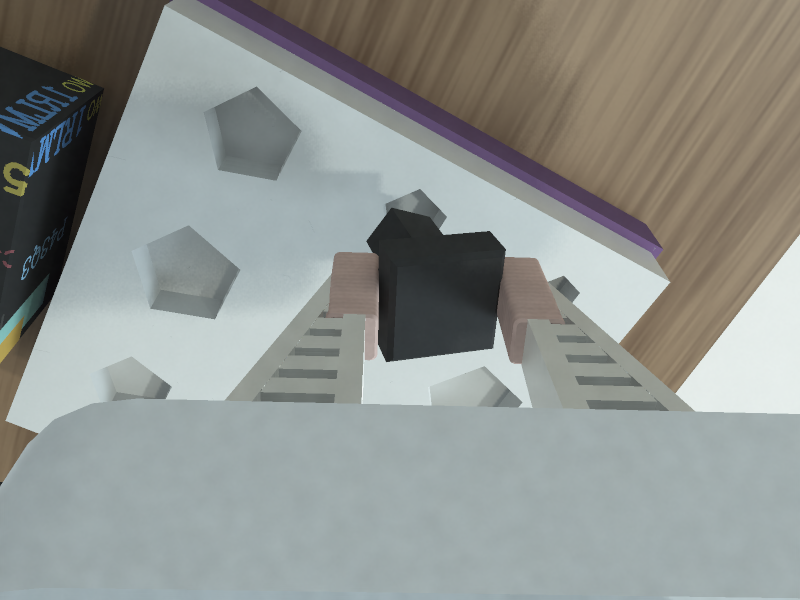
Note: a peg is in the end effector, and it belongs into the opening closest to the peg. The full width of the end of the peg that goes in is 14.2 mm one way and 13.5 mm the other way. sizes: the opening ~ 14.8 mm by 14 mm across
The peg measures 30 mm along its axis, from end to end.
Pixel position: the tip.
(400, 238)
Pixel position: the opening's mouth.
(412, 220)
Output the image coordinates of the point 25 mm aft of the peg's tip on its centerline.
(438, 297)
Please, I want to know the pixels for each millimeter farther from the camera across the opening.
4.1
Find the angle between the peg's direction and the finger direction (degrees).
15°
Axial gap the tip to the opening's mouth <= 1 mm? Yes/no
no
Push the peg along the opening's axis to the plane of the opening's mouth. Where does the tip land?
(400, 213)
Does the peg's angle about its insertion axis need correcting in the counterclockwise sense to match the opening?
No.
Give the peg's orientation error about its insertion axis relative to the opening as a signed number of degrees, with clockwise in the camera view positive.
-27°
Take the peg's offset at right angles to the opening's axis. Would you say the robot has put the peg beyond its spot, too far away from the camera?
No
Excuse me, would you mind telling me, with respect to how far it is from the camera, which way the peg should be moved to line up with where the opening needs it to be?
Farther from the camera
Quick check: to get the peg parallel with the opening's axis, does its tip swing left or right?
right
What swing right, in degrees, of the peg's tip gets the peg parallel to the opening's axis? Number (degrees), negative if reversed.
16
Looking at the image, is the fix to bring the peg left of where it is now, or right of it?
The fix is to bring it right.
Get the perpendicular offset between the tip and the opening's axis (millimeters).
3.3 mm
